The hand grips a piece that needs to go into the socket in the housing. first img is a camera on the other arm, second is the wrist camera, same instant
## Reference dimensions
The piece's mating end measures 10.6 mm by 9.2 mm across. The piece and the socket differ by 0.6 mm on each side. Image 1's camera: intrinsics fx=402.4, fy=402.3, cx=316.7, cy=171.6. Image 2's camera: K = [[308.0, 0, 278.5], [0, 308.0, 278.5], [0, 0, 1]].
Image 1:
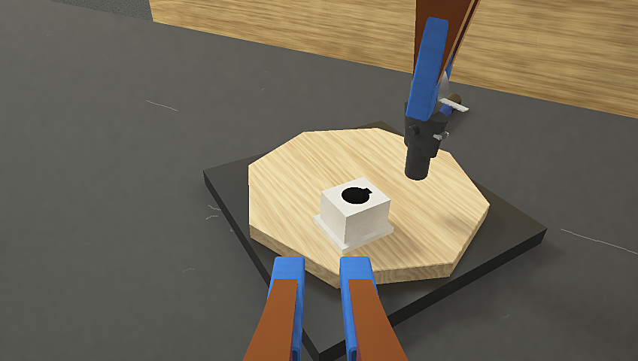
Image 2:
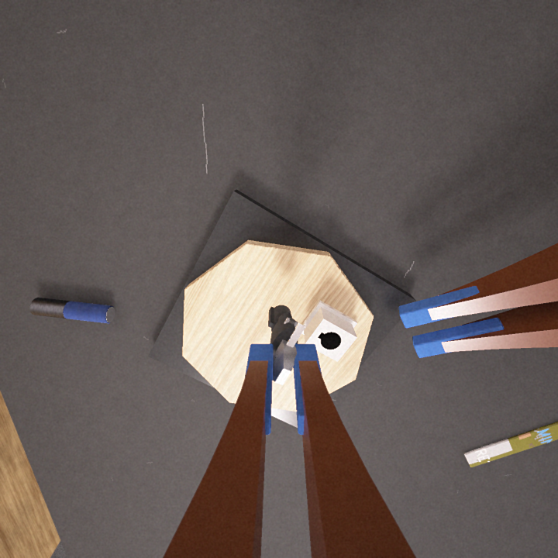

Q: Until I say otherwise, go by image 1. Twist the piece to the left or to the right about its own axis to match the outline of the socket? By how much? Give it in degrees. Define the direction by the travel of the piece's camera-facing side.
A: Left, 5°
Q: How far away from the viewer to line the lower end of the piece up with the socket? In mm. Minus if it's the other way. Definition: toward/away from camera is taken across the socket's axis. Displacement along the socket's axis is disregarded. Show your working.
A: Image 1: leading end at (415, 173), socket at (355, 195)
Image 2: leading end at (281, 312), socket at (330, 340)
Let g be the gap along the axis, d the offset away from image 1's camera, and s the offset to the right in image 1
s ≈ 21.5 mm
In image 1 it looks 11.0 mm out along the axis: 0.79 g + 0.61 d - 0.05 s = 11.0
In image 2 it looks -20.1 mm across the axis (right is positive): -1.0 d - 0.02 s = -20.1
Solving: g = 0.1 mm, d = 19.7 mm
Final answer: -19.7
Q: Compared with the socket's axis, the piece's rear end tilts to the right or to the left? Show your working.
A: Leading end at (415, 173)
20 mm back along its center line: (422, 130)
If it were straight, that would be at (424, 129)
The difference has a component of 1.7 px to the left
At about 2.76 px/mm, that's 1.7 / 2.76 = 0.6 mm
Its rear end leans asin(0.6 / 20) = 2° that way, so its leading end points to the right
Final answer: Left
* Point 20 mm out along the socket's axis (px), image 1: (359, 149)
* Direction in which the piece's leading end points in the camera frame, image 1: [0.02, 0.81, 0.58]
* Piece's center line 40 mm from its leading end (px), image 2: (282, 367)
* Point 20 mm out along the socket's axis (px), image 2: (336, 366)
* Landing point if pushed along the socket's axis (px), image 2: (281, 312)
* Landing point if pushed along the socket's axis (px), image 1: (415, 174)
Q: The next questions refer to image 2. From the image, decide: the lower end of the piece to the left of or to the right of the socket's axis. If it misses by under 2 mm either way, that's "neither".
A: Left
